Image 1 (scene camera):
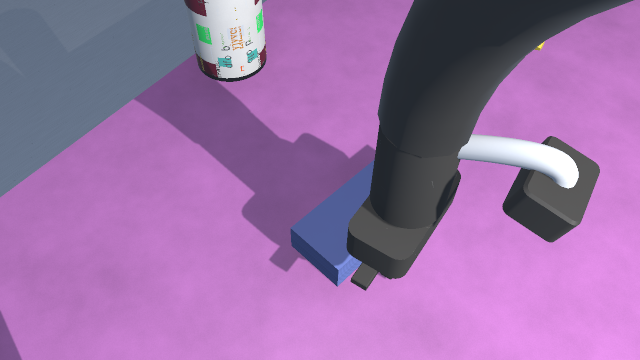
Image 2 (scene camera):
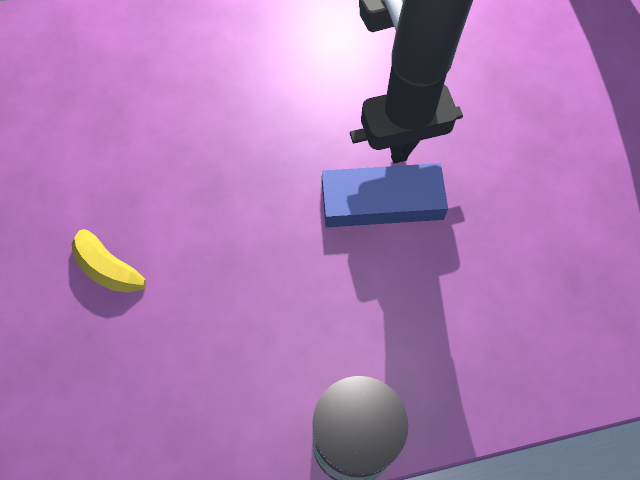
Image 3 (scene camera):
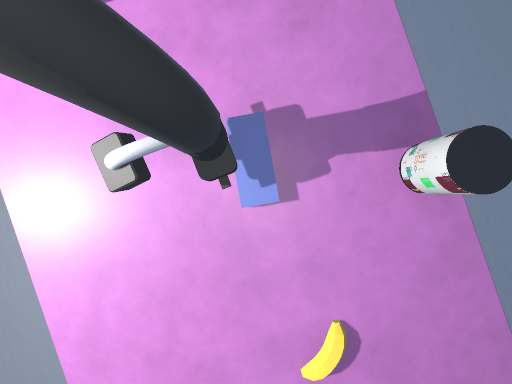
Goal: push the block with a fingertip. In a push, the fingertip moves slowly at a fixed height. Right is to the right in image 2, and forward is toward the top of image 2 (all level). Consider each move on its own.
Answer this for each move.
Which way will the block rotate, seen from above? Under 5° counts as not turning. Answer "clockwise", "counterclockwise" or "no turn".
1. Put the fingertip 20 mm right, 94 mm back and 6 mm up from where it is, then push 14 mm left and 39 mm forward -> counterclockwise
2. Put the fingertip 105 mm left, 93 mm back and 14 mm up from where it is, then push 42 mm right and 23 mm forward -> no turn
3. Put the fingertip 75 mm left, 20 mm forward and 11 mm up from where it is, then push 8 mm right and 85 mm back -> counterclockwise
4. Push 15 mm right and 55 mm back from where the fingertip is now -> clockwise
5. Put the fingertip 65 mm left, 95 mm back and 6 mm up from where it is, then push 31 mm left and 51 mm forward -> clockwise
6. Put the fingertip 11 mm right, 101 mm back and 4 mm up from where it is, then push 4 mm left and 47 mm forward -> counterclockwise
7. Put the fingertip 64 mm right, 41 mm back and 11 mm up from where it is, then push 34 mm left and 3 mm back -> no turn
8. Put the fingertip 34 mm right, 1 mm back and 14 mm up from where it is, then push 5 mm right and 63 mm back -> clockwise
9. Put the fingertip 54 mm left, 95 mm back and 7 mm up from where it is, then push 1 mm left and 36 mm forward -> clockwise
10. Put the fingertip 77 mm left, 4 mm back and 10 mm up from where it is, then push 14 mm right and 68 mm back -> counterclockwise
